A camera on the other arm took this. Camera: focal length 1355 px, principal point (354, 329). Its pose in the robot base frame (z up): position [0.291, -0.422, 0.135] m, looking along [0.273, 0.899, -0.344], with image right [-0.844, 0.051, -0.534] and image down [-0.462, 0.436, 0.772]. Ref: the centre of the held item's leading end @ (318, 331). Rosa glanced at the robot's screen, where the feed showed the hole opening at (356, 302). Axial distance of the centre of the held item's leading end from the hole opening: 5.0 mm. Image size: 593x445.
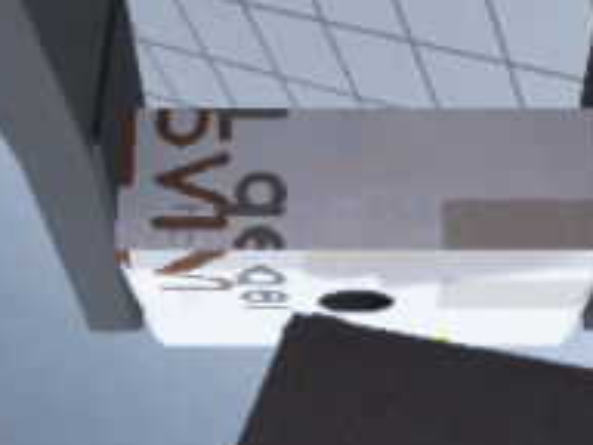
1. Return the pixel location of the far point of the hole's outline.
(355, 314)
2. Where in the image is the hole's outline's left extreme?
(316, 301)
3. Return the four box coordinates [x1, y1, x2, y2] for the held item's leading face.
[279, 311, 357, 351]
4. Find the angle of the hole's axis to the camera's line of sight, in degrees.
71 deg
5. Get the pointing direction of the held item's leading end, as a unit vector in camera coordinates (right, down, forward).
[0.02, -0.87, 0.50]
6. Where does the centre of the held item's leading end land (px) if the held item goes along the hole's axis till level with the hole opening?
(319, 281)
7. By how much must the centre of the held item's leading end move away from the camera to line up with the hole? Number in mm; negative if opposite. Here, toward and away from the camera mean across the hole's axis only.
+6.0
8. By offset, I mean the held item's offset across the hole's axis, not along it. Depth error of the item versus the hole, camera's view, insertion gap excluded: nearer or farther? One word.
nearer
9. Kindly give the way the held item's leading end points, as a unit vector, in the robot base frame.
[0.52, 0.07, -0.85]
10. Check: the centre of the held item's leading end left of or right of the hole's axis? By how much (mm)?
left, 3.6 mm
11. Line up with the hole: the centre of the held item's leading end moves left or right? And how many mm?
right, 3.6 mm
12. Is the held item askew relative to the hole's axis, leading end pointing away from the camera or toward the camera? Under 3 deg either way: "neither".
away
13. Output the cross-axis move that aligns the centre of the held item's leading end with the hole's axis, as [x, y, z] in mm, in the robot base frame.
[-2.3, 6.1, -2.5]
